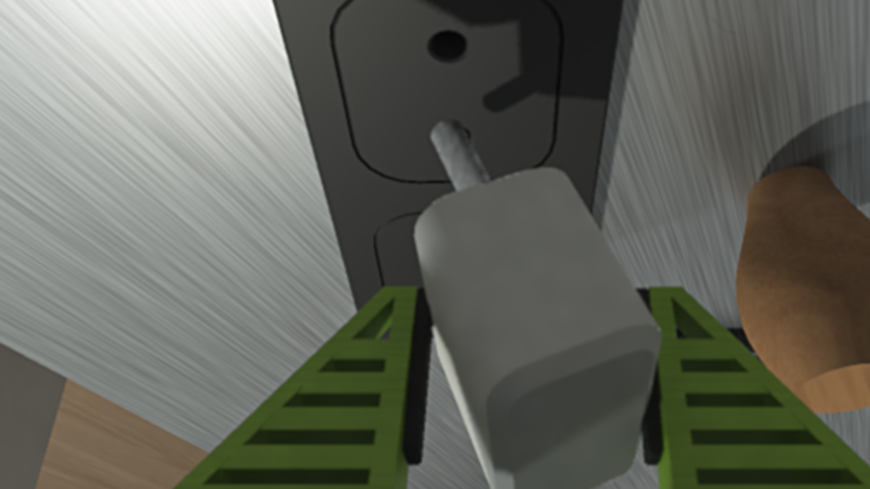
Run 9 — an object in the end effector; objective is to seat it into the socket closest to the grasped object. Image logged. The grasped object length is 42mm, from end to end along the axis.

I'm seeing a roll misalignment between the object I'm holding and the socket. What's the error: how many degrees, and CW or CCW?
1.8° CCW
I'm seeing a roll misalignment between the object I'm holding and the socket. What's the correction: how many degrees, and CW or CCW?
1.8° CW
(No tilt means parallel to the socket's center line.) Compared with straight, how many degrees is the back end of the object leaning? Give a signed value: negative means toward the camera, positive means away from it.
-4.3°
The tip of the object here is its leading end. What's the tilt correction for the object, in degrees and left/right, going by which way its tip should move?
18.5° right
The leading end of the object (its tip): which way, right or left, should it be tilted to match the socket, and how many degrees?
Right, 18.5°
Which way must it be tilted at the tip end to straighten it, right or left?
right
